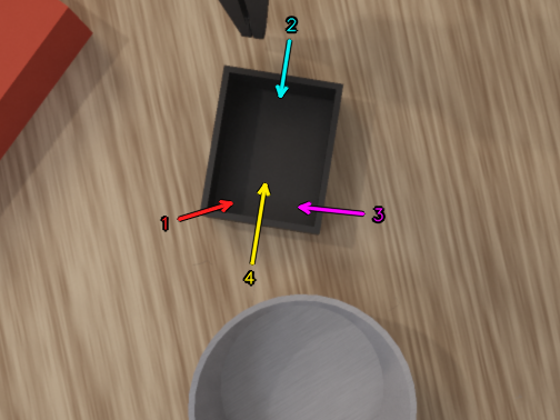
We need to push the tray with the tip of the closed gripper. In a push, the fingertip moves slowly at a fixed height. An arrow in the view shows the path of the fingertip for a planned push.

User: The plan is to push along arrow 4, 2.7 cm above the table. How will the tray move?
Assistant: It slides along with almost no turn.
